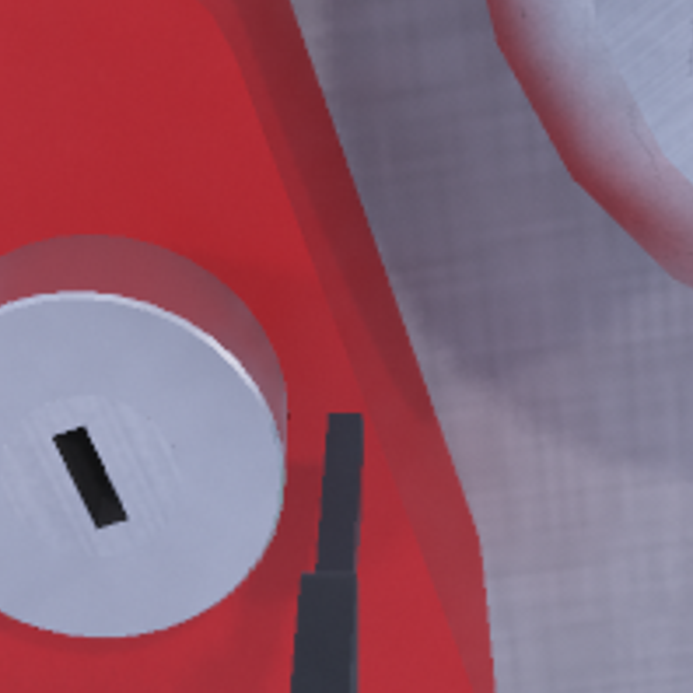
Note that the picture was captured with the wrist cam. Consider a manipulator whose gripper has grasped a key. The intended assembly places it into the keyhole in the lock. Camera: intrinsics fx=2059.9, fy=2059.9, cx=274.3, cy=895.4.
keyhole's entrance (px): (90, 478)
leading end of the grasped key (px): (347, 439)
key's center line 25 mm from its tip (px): (333, 640)
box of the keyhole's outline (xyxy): [51, 425, 129, 529]
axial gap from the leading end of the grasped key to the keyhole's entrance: 1.4 mm
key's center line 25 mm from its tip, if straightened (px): (347, 610)
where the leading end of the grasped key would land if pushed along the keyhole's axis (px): (347, 431)
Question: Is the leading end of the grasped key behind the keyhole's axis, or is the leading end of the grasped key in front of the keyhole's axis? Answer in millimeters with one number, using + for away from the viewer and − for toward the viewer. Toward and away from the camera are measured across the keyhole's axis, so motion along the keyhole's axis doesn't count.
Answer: -6.6
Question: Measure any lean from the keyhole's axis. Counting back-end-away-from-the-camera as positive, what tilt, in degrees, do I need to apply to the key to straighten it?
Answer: -6 degrees
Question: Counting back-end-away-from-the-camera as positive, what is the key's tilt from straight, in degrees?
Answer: 6 degrees
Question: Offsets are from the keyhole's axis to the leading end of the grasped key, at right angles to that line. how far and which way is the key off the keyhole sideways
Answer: 20.2 mm right
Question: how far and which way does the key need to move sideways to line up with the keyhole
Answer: 20.2 mm left
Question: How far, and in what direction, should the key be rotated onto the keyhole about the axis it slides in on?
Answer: 19 degrees counterclockwise
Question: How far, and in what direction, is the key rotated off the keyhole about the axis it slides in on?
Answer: 19 degrees clockwise
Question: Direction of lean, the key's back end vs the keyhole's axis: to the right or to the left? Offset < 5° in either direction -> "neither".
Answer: neither
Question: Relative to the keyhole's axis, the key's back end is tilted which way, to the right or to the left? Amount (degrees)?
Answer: left, 2°
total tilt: 6°
